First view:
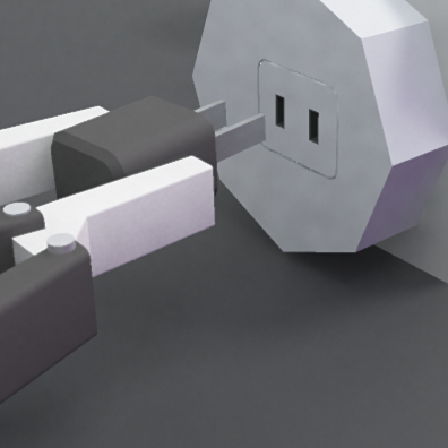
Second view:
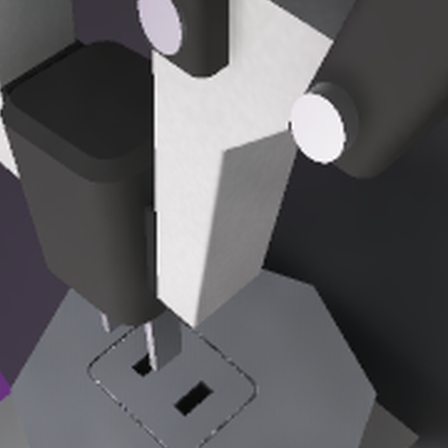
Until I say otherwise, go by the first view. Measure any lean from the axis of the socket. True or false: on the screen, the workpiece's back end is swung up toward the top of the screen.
False

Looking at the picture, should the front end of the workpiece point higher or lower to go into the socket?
lower

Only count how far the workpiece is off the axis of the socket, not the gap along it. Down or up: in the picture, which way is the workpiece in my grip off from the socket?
up

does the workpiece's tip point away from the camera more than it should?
yes

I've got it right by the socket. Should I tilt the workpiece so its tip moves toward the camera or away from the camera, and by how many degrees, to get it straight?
Tip toward the camera, 5°

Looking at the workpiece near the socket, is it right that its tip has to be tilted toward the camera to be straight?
Yes

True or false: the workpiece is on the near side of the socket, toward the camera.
True
